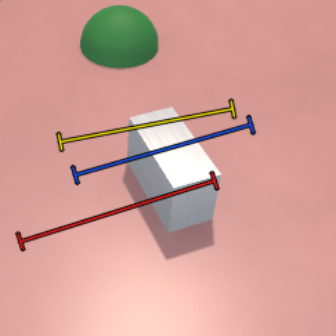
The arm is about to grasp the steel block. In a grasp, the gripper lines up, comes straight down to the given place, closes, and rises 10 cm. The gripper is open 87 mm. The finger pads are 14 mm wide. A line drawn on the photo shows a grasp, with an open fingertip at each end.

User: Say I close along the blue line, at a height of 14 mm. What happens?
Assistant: It's held firmly, and lifts cleanly.
